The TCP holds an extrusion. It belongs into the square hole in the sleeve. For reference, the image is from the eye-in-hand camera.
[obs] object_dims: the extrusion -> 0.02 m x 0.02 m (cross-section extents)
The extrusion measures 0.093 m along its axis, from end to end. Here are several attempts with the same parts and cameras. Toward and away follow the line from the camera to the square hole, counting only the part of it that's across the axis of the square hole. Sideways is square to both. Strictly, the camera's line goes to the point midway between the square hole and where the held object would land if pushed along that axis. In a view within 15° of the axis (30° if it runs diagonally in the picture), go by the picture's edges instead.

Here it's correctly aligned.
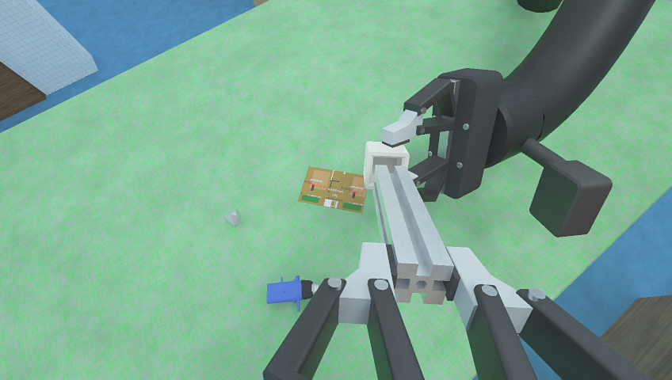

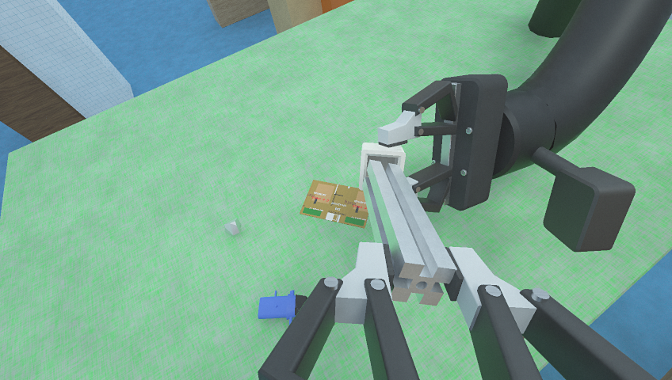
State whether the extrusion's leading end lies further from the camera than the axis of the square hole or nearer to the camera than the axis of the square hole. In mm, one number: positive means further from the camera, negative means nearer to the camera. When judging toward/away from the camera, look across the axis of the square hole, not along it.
2

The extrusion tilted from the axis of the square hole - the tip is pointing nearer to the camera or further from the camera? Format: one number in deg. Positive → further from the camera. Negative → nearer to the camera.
-9

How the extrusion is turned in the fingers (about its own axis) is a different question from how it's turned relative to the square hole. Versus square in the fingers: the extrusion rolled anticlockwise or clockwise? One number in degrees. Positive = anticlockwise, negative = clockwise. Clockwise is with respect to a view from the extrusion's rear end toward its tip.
-10

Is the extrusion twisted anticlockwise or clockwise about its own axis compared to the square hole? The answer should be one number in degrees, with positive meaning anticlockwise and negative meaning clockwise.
-10

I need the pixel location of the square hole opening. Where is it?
(381, 171)

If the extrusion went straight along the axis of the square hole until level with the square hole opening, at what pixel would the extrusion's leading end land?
(380, 174)

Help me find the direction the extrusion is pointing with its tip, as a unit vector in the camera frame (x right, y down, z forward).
[-0.03, -0.49, 0.87]
